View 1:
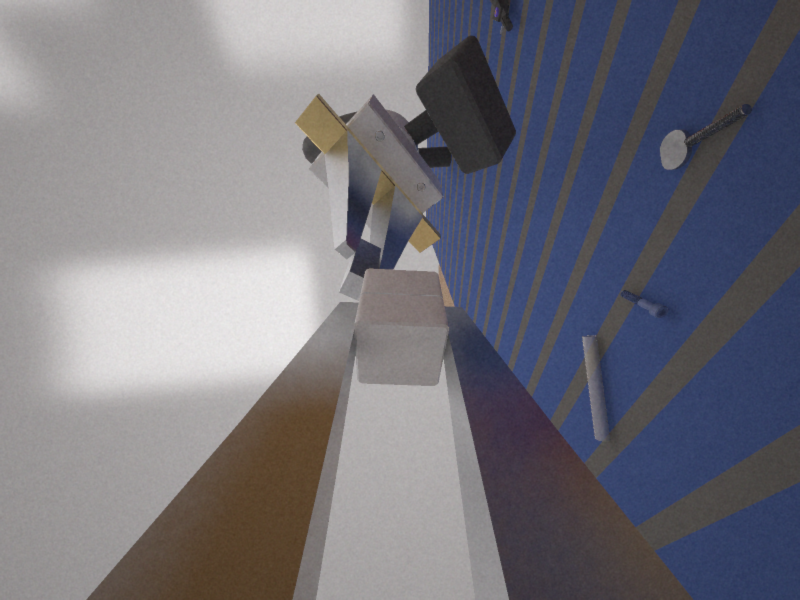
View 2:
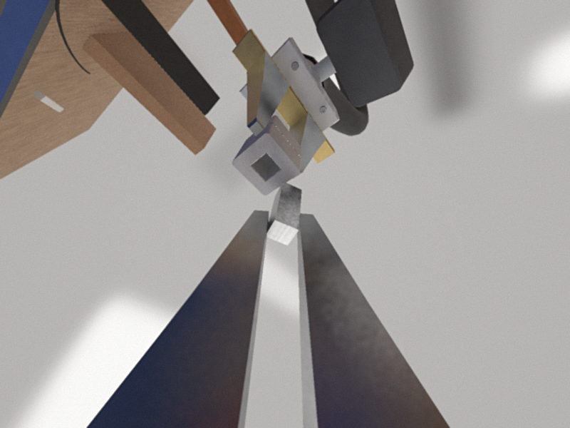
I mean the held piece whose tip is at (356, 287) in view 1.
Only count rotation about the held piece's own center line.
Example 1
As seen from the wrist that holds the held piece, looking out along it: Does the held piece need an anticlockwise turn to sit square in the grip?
Yes
